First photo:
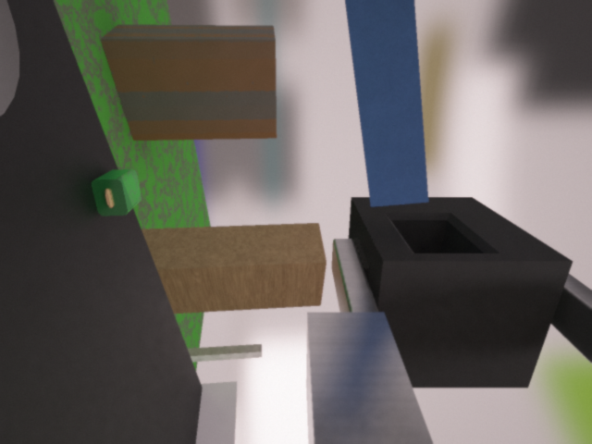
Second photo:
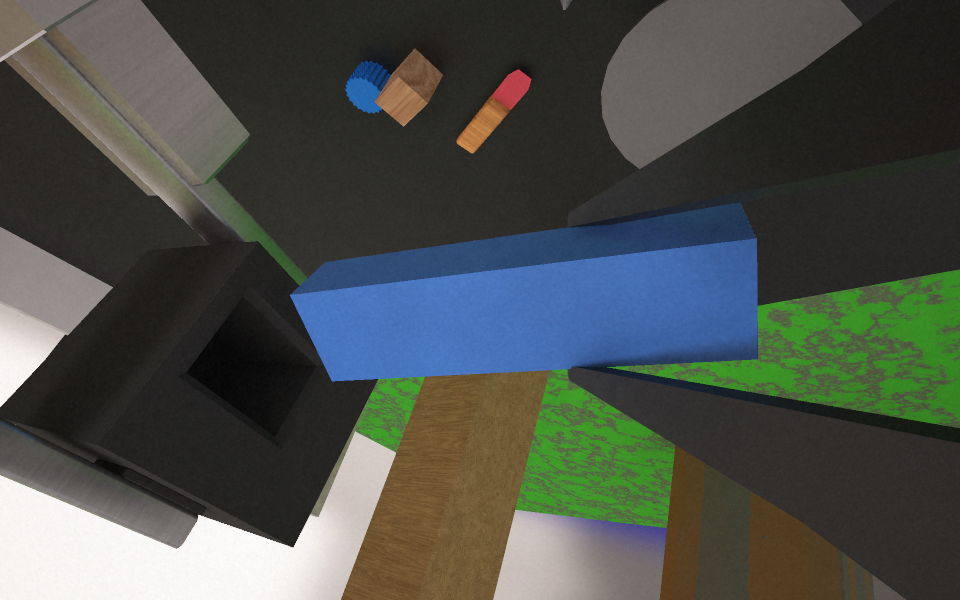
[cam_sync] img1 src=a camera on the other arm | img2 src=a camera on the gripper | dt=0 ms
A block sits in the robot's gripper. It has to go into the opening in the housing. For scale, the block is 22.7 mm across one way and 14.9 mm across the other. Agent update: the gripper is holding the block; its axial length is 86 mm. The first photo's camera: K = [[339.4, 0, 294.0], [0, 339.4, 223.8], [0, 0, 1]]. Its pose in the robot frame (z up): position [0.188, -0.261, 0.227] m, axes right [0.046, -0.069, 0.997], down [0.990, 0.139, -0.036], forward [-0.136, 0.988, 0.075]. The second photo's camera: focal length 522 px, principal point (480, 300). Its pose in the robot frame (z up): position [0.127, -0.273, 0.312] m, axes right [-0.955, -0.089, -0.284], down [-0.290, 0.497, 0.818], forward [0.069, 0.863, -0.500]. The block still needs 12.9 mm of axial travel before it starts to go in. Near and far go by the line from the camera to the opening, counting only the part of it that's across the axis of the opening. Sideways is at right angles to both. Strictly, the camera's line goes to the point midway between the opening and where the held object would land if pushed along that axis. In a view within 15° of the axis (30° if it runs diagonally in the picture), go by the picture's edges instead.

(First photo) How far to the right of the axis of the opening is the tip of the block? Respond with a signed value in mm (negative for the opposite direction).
-11
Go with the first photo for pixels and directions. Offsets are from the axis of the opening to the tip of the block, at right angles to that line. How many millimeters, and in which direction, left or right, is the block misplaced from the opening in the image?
11 mm, left
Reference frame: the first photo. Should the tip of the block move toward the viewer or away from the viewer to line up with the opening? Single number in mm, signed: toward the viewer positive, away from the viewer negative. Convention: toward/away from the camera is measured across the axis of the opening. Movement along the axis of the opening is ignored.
-6
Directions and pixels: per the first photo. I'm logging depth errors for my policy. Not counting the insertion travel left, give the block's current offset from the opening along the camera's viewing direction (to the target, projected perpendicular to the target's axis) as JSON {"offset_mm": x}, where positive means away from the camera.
{"offset_mm": -6}
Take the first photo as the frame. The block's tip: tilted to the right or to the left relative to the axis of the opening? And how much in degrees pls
Right, 12°
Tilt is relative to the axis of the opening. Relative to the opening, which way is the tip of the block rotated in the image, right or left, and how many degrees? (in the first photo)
Right, 12 degrees
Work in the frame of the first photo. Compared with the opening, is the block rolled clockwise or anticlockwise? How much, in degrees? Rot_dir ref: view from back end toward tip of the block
Clockwise, 19°
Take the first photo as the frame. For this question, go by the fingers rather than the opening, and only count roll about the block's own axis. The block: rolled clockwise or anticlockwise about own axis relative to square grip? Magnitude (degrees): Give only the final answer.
Anticlockwise, 31°
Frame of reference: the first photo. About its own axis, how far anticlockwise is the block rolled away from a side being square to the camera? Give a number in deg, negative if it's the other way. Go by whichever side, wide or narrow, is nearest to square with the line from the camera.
-4
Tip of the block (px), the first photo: (400, 193)
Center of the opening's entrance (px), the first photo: (434, 230)
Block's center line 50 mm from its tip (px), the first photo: (382, 2)
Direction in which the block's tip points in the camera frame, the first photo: [0.19, 0.93, 0.31]
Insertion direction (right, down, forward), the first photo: [0.00, 0.92, 0.38]
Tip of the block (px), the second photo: (328, 321)
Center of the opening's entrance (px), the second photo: (265, 369)
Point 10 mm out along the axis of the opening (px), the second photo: (295, 372)
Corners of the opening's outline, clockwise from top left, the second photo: (248, 296), (322, 366), (280, 437), (192, 373)
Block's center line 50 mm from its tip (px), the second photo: (542, 300)
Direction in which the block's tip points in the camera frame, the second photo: [-0.94, 0.10, 0.34]
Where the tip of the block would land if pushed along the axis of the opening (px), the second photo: (289, 320)
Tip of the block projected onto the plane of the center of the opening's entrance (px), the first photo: (395, 232)
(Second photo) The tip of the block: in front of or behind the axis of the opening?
Behind
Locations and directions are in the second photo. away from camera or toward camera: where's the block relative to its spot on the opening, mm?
away from camera, 5 mm
